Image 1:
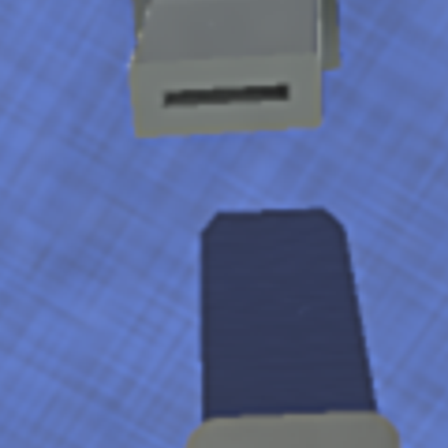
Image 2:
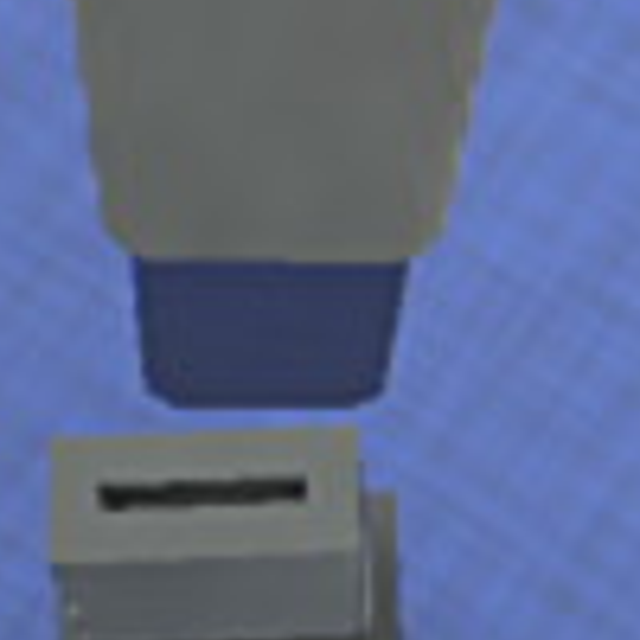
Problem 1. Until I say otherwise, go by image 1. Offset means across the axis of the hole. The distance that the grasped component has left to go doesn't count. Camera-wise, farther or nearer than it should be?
Farther
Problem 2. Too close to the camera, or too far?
Too far.
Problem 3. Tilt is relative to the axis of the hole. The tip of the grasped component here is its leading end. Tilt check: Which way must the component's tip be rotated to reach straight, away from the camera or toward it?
The tip must be rotated 2° away from the camera.
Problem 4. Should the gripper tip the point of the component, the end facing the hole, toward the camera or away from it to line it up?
Away from it
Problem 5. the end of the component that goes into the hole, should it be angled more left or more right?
right
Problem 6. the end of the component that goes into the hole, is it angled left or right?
left
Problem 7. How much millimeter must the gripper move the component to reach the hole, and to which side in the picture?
8.6 mm to the left
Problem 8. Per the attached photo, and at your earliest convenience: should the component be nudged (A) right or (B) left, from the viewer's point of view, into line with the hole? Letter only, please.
B
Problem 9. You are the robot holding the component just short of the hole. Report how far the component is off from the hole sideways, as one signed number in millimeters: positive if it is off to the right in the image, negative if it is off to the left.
+8.6 mm
